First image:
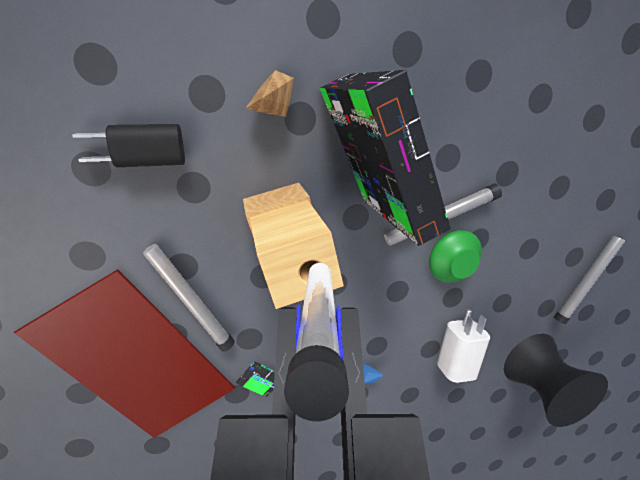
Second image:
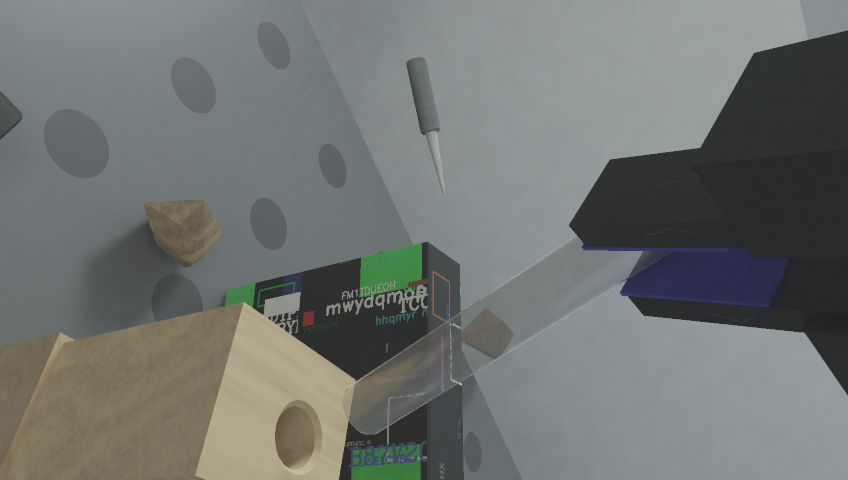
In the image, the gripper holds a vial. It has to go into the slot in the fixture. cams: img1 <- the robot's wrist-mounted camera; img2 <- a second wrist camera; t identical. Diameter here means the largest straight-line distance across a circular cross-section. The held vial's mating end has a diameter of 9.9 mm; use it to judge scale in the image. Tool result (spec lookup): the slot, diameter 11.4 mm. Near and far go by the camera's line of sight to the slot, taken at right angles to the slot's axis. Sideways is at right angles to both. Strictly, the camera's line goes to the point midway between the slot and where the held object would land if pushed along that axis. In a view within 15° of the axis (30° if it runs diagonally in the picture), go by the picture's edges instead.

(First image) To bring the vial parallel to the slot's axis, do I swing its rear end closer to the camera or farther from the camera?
Farther

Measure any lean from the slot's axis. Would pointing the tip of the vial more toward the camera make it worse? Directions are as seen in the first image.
No

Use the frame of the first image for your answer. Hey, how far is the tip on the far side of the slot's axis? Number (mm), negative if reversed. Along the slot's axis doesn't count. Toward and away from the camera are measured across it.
-4.2

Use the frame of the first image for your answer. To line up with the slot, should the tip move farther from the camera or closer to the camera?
Farther

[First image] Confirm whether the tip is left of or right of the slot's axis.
Right
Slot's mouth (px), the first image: [311, 272]
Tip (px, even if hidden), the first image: [319, 273]
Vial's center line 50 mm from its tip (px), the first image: [318, 311]
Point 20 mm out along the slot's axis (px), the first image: [322, 294]
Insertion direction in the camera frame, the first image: [-0.24, -0.39, 0.89]
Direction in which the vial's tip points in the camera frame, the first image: [0.01, -0.14, 0.99]
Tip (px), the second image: [359, 411]
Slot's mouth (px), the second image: [299, 437]
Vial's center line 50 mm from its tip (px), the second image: [587, 266]
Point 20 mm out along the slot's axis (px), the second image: [390, 427]
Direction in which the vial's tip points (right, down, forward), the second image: [-0.75, 0.55, 0.37]
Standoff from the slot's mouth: 11.1 mm
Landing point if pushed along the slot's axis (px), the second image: [312, 417]
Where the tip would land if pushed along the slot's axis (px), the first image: [314, 262]
